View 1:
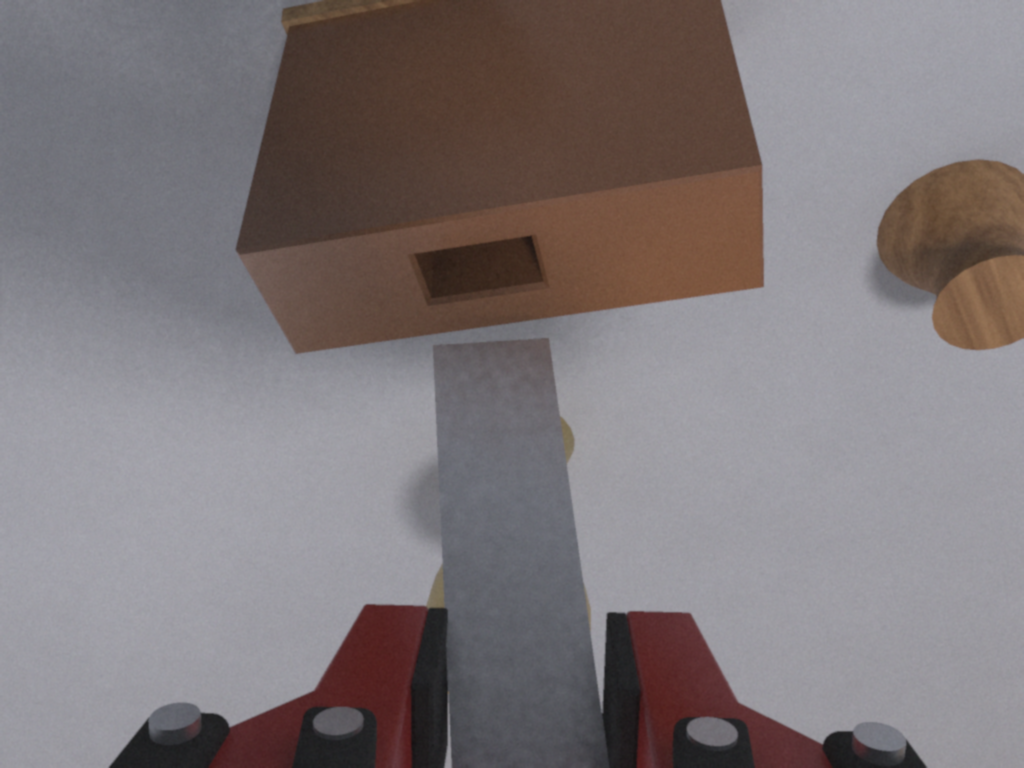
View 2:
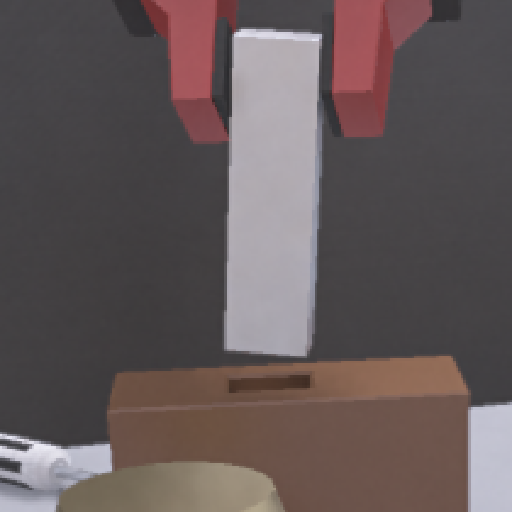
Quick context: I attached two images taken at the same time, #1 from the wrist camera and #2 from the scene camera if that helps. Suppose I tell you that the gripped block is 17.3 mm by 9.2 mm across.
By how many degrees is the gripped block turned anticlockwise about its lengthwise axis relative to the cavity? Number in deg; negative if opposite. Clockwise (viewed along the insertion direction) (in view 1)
-12
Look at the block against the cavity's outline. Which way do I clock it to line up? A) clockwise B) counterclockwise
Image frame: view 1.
B
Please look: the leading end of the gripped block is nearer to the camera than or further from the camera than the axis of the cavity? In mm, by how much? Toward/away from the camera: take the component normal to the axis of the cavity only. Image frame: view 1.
Further, 8.1 mm
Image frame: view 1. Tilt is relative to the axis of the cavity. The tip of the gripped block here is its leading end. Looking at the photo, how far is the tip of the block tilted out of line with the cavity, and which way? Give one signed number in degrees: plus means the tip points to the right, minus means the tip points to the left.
-4°
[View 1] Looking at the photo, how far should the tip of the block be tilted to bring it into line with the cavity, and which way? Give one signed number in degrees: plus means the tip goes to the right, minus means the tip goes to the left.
4°
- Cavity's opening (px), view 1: [479, 271]
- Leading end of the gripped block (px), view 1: [491, 360]
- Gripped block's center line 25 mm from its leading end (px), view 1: [504, 500]
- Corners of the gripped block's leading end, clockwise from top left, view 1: [432, 344], [548, 336], [547, 375], [436, 382]
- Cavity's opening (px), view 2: [269, 381]
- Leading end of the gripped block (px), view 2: [269, 347]
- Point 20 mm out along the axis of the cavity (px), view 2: [266, 294]
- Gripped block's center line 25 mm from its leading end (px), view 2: [273, 233]
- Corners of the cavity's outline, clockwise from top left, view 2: [229, 375], [309, 371], [311, 386], [229, 391]
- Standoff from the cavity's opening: 10.8 mm
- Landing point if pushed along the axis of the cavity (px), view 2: [271, 394]
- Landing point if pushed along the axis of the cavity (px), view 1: [491, 308]
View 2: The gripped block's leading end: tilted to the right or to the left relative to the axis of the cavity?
Left
